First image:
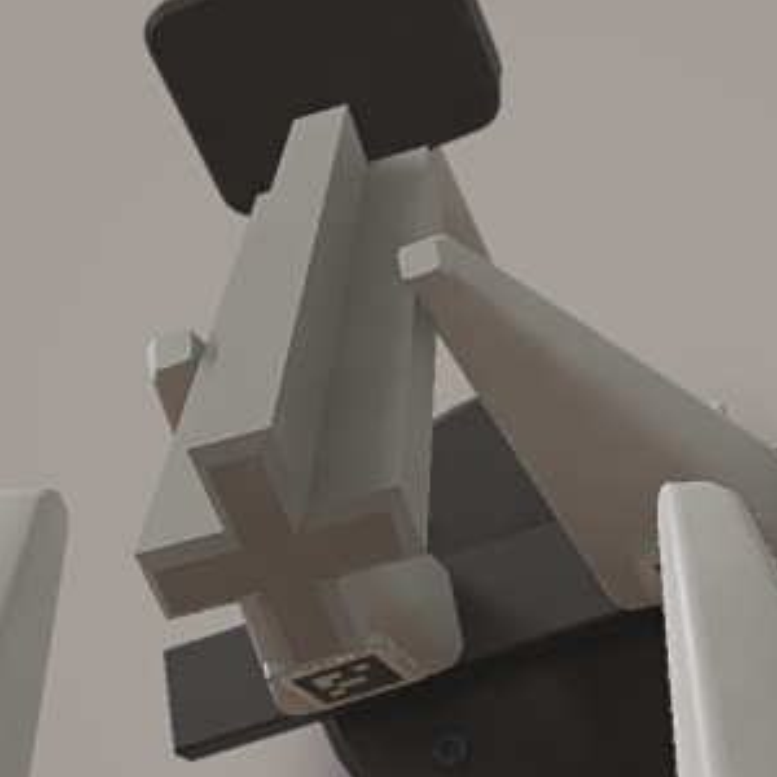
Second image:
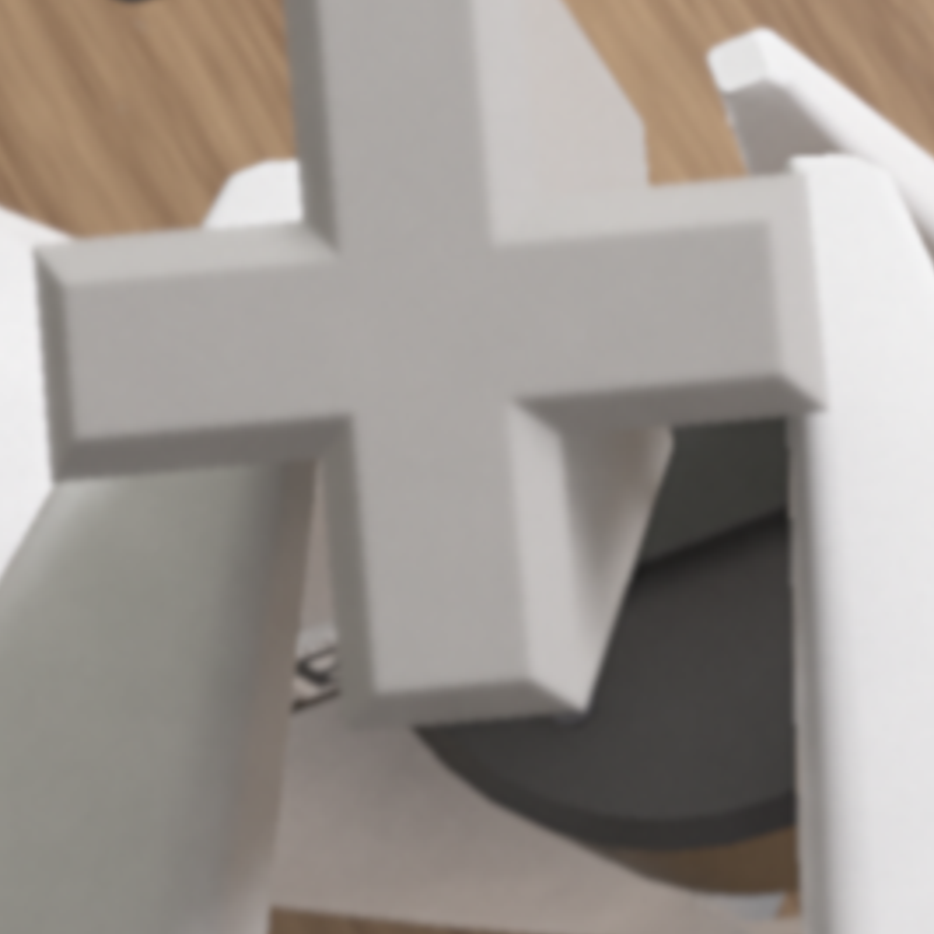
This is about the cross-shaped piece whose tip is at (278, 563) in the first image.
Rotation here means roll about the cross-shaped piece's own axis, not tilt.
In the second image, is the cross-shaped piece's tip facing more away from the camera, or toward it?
Away

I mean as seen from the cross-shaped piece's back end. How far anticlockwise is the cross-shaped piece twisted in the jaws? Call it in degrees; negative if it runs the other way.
5

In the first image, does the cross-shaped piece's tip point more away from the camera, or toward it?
Toward

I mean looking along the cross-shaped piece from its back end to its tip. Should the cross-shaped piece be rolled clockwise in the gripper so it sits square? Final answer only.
Yes

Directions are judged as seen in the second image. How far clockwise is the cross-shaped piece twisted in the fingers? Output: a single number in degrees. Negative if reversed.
-5

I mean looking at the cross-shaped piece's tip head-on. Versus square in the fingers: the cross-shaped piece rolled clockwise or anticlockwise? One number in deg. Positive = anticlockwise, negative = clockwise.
-5
